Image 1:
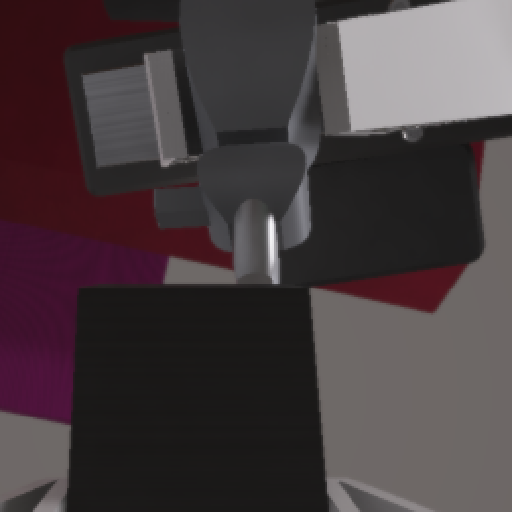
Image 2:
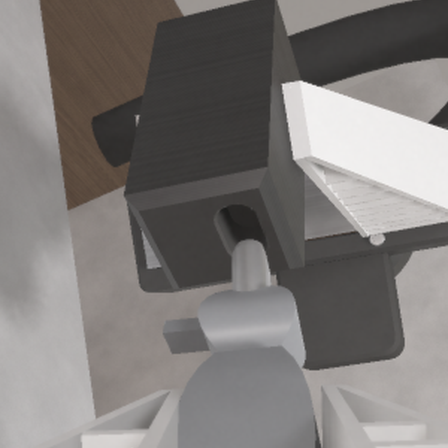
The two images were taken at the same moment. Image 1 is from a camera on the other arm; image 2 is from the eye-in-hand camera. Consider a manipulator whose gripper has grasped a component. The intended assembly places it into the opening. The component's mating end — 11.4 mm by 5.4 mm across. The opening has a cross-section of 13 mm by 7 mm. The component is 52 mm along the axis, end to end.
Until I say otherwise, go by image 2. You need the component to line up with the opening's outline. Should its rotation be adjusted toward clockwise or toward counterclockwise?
It should be adjusted toward counterclockwise.

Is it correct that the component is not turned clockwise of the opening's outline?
No

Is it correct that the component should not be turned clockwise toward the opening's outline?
Yes

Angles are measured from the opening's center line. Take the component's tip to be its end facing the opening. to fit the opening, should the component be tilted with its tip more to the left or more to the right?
right

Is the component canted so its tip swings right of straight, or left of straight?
Left

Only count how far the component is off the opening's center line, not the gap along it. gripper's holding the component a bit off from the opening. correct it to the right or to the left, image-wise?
to the left

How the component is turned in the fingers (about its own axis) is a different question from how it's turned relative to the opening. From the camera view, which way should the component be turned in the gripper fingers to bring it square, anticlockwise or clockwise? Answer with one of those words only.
clockwise

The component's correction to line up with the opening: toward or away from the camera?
Away

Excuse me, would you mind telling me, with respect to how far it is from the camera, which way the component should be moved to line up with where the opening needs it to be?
Farther from the camera

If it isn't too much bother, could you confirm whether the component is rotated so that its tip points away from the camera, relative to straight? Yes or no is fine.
No

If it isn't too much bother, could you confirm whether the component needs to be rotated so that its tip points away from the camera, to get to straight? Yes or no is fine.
Yes

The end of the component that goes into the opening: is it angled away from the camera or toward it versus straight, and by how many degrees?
Toward the camera, 7°
